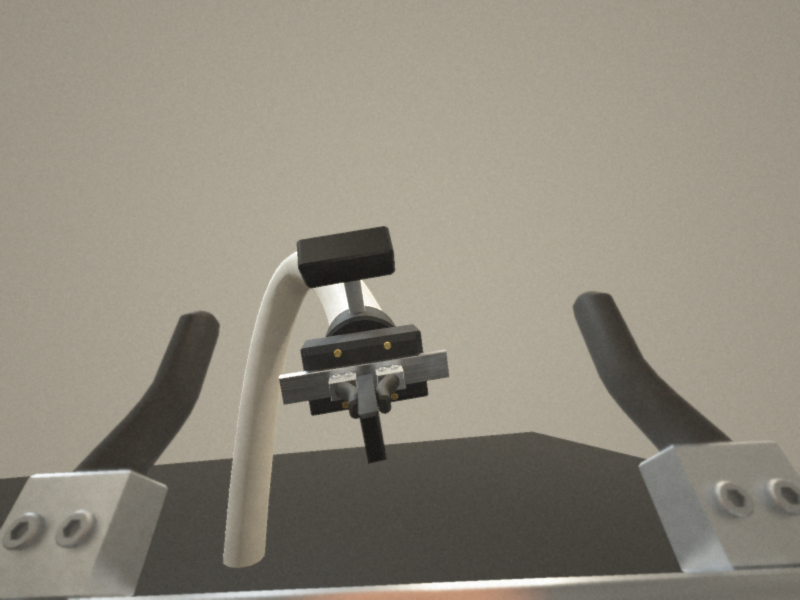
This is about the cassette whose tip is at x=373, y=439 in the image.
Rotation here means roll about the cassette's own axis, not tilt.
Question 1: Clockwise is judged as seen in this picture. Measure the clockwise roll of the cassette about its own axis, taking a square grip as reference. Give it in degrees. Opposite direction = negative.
-2
